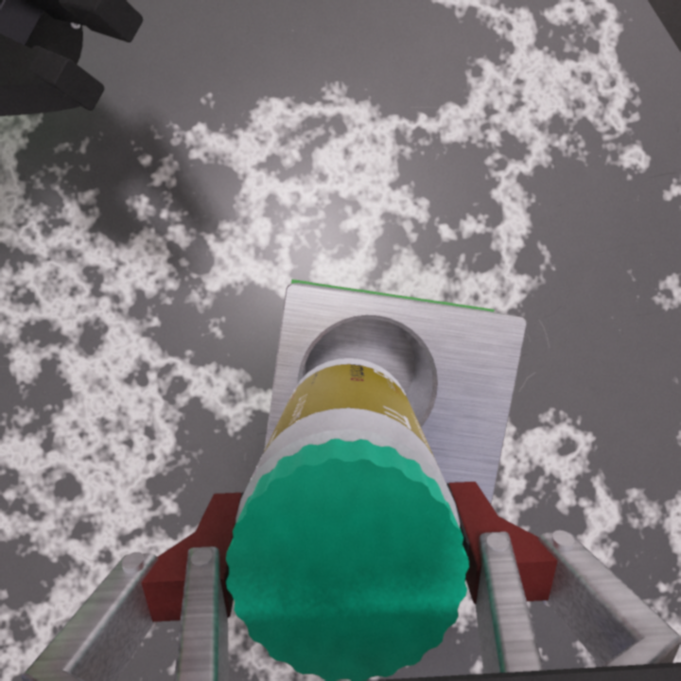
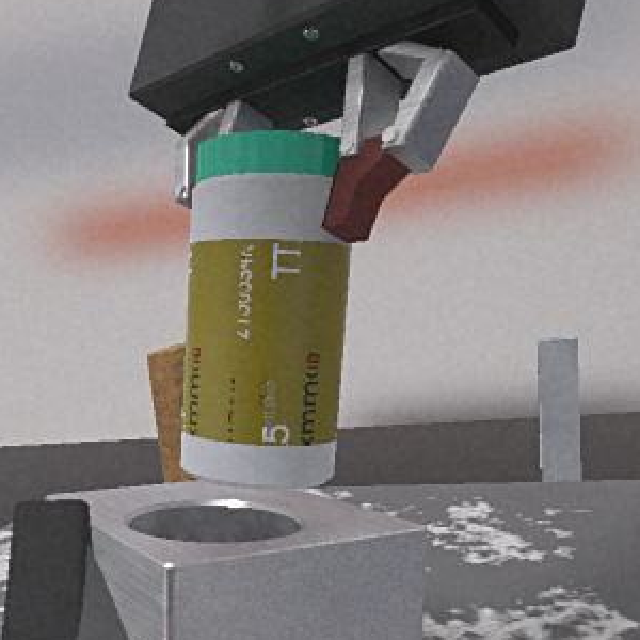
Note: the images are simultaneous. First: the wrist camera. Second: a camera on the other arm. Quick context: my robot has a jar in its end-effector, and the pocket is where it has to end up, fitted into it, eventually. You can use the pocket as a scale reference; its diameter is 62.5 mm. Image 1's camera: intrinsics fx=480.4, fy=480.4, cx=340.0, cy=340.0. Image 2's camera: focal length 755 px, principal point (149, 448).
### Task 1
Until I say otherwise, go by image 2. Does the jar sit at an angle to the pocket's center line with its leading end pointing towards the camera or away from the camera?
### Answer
Away
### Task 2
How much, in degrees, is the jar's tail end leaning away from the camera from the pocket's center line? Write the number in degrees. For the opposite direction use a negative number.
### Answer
-2
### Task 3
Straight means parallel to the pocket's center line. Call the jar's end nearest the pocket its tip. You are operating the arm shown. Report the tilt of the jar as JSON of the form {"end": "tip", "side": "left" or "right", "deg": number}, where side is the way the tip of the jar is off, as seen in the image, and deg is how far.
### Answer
{"end": "tip", "side": "left", "deg": 3}
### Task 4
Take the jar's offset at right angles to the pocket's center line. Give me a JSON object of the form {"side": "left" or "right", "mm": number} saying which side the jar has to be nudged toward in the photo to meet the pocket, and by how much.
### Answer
{"side": "left", "mm": 14.8}
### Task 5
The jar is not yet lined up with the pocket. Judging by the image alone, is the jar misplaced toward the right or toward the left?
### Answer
Toward the right
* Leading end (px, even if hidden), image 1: (348, 418)
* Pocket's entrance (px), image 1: (367, 385)
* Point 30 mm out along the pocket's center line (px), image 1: (374, 401)
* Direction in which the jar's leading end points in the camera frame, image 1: [0.02, -0.14, 0.99]
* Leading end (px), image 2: (255, 473)
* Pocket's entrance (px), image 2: (214, 518)
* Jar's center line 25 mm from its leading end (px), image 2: (259, 403)
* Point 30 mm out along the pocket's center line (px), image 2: (214, 437)
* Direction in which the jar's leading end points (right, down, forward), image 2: [-0.03, 0.98, 0.18]
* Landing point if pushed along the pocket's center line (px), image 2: (255, 519)
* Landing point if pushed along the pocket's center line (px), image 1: (346, 407)
